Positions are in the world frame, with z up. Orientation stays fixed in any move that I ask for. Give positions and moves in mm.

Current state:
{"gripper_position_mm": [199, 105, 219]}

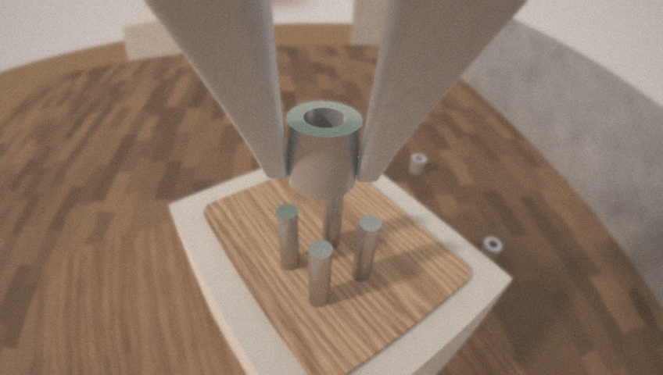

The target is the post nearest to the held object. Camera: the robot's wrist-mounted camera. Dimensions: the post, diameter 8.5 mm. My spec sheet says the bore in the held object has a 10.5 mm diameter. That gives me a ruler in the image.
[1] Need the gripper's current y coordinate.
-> 105
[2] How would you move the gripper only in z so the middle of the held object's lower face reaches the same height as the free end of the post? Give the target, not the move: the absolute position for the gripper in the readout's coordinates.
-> [199, 105, 188]
